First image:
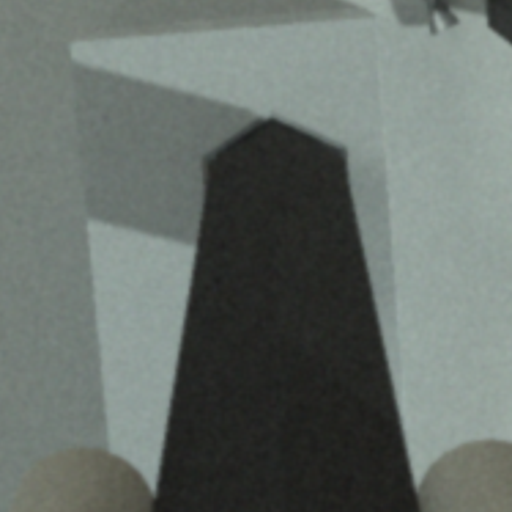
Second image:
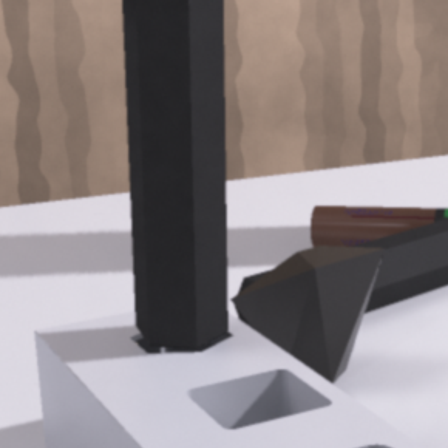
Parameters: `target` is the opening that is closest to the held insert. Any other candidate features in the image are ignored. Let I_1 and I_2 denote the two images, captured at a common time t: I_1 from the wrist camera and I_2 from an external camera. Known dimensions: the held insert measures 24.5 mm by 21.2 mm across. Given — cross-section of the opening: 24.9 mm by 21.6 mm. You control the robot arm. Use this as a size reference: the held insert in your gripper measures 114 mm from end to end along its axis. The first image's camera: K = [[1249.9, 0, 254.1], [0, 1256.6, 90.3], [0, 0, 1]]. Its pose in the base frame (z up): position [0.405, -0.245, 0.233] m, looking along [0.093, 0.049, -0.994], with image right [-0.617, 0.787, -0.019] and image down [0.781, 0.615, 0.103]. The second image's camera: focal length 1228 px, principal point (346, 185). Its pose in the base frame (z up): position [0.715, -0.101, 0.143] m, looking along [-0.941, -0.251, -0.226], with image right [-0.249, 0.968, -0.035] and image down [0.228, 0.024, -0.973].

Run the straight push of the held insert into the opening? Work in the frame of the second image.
Not yet. Tilt the held insert's tail end 2° to the left and 6° further from the camera, pivoting on its tip. Turn it 3° anticlockwise, as seen from its tail end. Then guide it straight in.
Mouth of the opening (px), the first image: (277, 193)
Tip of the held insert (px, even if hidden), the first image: (277, 195)
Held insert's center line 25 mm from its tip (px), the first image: (279, 247)
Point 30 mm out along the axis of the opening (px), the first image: (276, 234)
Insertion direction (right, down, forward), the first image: [0.02, -0.10, 0.99]
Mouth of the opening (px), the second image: (181, 336)
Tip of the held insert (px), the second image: (181, 331)
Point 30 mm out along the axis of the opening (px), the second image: (174, 225)
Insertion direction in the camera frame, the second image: [0.03, 0.97, 0.23]
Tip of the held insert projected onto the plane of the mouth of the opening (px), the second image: (182, 336)
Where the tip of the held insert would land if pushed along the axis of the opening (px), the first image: (277, 193)
